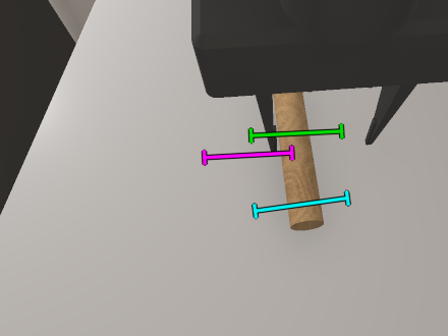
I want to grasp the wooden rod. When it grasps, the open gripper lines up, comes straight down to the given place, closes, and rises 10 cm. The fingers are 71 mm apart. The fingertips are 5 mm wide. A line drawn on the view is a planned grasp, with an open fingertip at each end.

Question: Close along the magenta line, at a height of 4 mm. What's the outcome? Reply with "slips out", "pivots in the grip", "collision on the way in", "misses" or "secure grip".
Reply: collision on the way in
